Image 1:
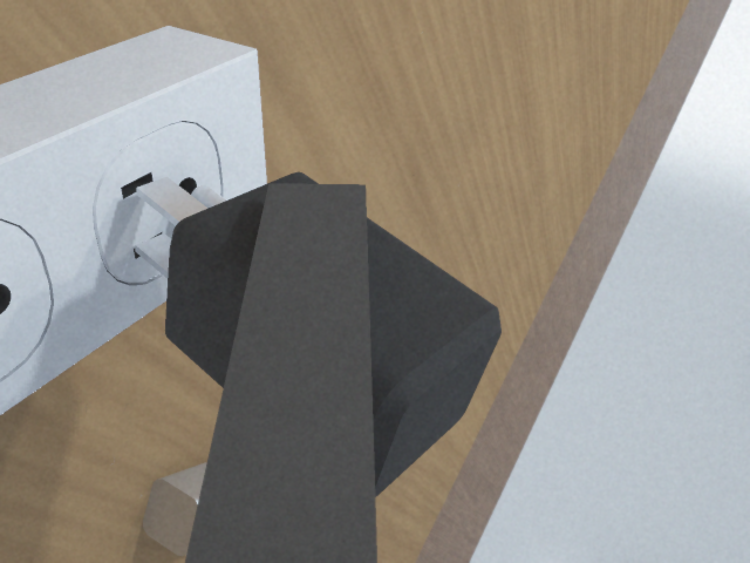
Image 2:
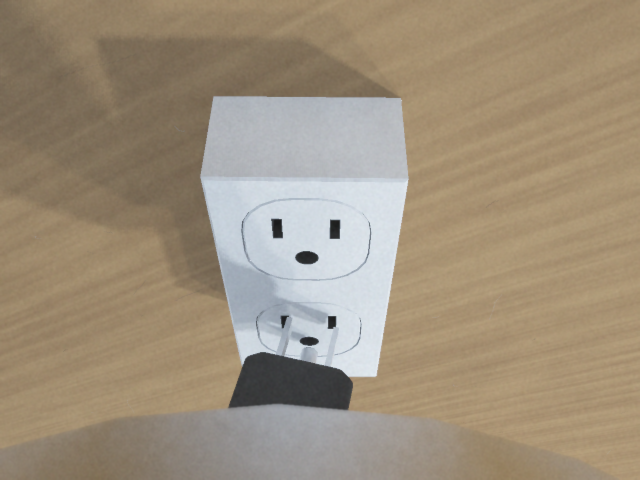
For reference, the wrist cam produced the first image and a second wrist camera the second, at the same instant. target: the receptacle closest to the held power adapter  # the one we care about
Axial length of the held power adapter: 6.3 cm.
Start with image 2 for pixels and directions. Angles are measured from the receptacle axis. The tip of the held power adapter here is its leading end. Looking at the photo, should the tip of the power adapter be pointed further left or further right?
It should be pointed further left.
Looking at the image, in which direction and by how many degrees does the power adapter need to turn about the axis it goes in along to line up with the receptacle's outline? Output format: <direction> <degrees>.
counterclockwise 3
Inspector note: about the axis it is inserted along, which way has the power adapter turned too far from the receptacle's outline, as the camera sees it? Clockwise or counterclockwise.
clockwise
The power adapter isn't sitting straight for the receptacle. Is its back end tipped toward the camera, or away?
Toward
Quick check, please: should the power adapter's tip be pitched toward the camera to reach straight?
Yes
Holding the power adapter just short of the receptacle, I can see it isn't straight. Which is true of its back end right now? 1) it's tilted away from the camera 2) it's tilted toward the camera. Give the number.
2
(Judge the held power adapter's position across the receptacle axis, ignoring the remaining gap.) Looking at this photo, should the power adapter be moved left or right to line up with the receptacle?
It should be moved left.
